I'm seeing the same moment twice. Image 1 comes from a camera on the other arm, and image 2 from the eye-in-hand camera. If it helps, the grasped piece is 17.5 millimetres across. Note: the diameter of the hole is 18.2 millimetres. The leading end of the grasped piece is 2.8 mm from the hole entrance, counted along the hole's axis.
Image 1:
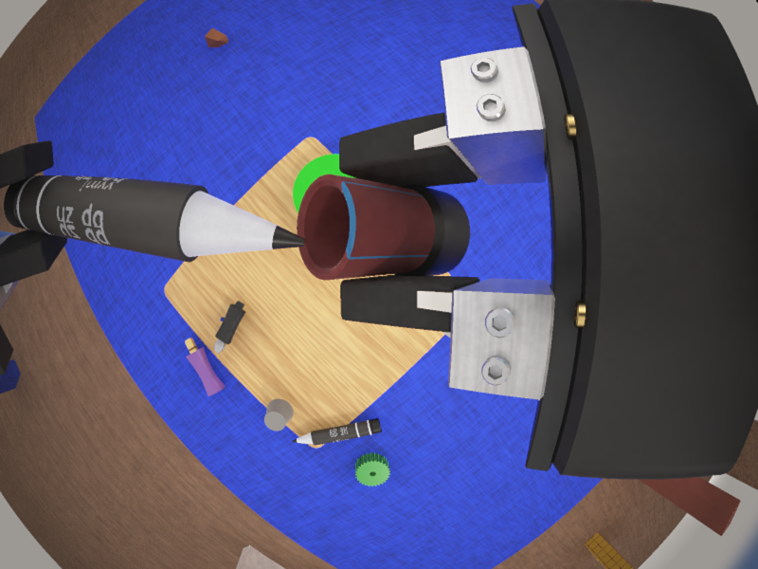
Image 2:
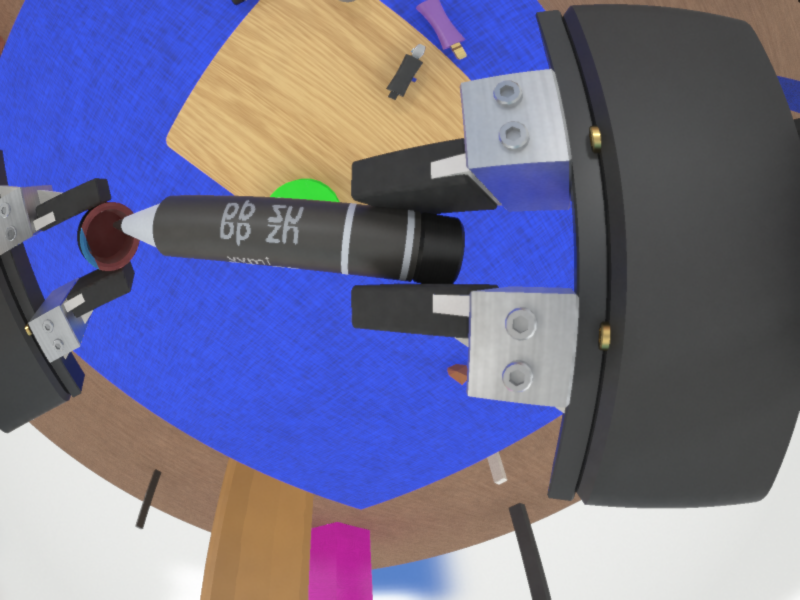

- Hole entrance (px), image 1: x=320, y=226
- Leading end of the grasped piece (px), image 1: x=304, y=242
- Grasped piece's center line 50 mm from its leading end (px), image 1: x=119, y=212
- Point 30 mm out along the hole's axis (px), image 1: x=174, y=227
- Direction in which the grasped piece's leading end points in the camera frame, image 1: [0.97, 0.18, 0.15]
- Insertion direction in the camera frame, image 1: [0.75, -0.09, 0.66]
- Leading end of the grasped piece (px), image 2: x=114, y=224
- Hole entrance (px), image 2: x=110, y=236
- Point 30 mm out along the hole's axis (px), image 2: x=120, y=240
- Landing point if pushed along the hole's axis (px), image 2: x=113, y=224
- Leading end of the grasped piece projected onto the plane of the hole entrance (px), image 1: x=315, y=242
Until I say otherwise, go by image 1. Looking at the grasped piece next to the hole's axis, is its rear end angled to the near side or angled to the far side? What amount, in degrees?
Far side, 35 degrees
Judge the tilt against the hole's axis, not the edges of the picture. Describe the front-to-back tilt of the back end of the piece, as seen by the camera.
Leaning away from the camera
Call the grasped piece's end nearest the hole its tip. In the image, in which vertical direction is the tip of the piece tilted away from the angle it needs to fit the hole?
Down
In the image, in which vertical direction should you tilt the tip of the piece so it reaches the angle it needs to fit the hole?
Up
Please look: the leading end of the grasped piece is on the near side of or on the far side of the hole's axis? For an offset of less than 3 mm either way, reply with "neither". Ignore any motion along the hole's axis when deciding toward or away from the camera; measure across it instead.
neither
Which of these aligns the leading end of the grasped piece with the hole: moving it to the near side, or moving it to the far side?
Near side
